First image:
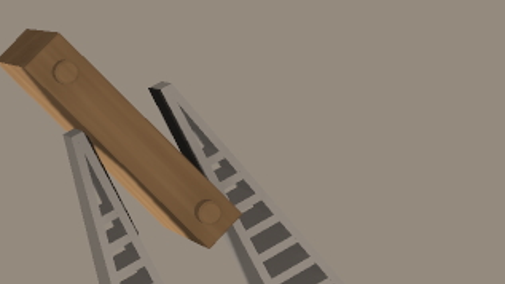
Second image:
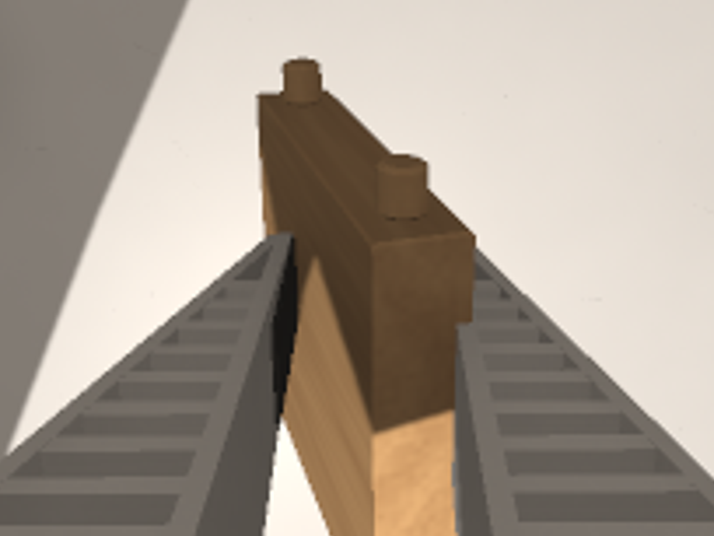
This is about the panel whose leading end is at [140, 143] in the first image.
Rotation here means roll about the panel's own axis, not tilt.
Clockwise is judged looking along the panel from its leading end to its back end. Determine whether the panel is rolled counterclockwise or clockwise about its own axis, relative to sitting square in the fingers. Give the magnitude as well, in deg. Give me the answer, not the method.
counterclockwise, 18 degrees
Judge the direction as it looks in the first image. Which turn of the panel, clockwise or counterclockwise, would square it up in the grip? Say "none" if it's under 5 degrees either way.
clockwise
